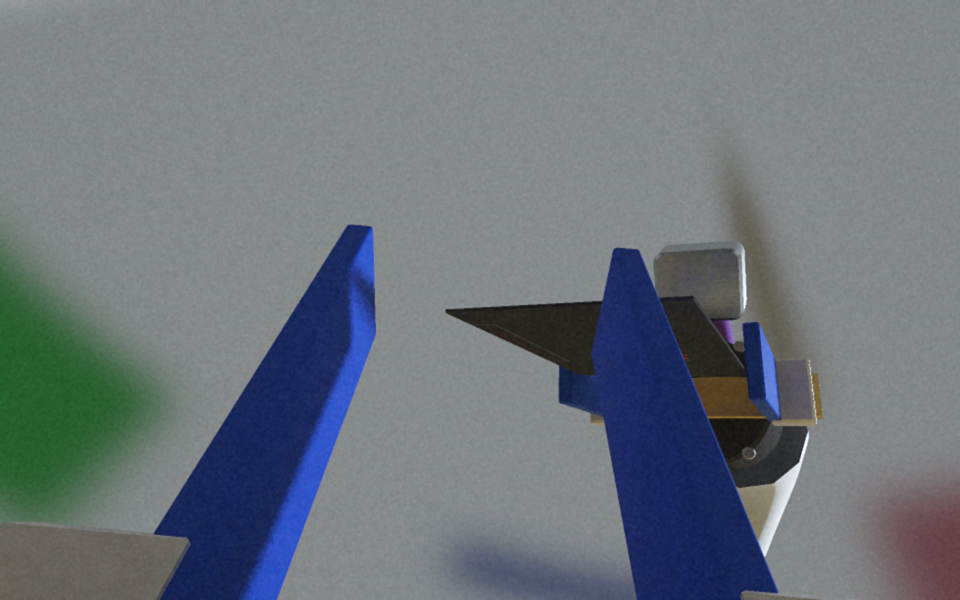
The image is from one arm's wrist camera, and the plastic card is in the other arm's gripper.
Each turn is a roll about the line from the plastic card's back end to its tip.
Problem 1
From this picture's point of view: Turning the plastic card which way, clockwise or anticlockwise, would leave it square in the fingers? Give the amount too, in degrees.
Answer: Anticlockwise, 3.1 deg

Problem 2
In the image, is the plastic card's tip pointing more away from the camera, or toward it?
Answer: Toward
